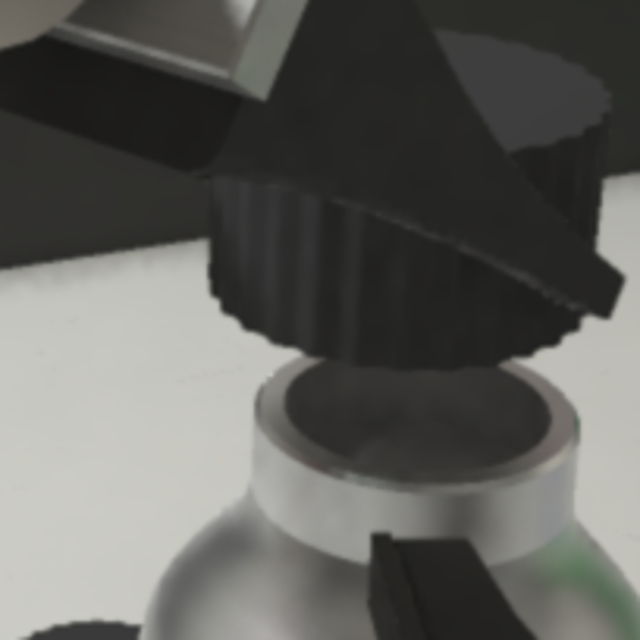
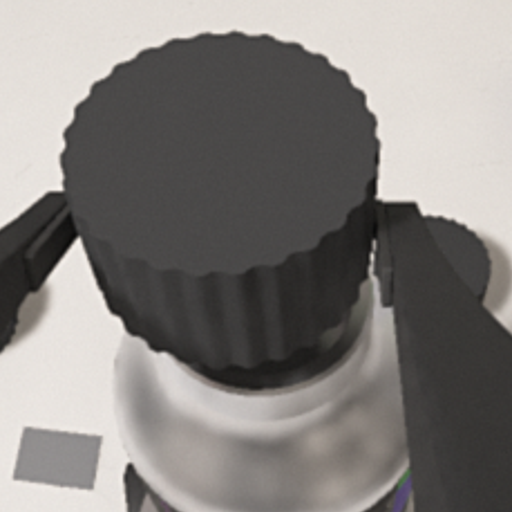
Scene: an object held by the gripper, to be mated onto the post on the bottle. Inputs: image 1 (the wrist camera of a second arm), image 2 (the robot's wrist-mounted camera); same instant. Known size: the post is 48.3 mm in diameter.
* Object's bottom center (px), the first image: [398, 286]
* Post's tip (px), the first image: [416, 406]
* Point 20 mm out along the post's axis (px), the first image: [425, 283]
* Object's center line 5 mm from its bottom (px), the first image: [400, 255]
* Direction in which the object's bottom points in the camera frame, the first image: [-0.03, 0.92, 0.39]
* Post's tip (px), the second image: [260, 292]
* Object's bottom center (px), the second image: [231, 243]
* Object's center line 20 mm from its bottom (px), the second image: [223, 179]
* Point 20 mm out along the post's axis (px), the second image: [255, 238]
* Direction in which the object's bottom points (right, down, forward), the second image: [-0.03, 0.72, 0.69]
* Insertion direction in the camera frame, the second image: [-0.03, 0.72, 0.69]
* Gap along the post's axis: 18.0 mm
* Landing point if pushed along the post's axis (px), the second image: [238, 292]
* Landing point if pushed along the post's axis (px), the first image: [390, 396]
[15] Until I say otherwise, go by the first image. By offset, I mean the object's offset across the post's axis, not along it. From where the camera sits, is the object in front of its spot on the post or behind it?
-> behind
